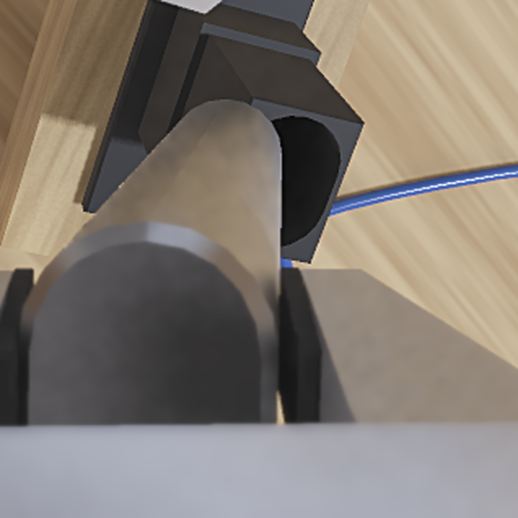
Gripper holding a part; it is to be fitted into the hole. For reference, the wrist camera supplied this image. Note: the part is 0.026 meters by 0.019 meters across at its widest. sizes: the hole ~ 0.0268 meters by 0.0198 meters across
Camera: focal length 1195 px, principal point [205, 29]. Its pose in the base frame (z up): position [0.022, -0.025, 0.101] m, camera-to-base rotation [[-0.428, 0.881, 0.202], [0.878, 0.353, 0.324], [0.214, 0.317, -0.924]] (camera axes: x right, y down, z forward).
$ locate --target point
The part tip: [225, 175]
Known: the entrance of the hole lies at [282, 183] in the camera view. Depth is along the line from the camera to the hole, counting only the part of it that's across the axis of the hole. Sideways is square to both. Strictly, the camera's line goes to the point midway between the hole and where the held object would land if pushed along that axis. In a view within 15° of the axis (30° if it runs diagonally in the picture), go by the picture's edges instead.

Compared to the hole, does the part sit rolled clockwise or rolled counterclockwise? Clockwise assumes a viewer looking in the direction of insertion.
counterclockwise

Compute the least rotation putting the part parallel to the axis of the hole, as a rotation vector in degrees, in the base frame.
[-22, 9, 0]

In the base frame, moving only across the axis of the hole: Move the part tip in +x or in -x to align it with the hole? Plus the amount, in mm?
1.8 mm +x

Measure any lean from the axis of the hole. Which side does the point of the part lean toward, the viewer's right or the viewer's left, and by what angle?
The viewer's right, 5°

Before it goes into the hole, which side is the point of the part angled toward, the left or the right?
It's angled toward the right.

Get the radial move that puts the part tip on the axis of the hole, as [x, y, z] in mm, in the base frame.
[1.8, 16.1, 0.0]

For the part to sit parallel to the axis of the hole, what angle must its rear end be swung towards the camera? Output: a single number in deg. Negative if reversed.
-23

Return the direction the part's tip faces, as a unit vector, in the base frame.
[0.16, 0.37, -0.91]

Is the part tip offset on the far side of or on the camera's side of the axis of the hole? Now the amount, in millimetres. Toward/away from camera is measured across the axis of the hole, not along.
14.0 mm to the camera's side
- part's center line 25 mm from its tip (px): [216, 199]
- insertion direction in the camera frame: [-0.21, -0.32, 0.92]
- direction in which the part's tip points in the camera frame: [0.07, -0.02, 1.00]
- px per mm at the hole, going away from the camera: 4.8
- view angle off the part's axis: 8°
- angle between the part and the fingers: 13°
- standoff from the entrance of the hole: 12.0 mm
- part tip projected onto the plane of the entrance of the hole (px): [209, 146]
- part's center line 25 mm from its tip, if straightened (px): [263, 247]
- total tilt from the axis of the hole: 24°
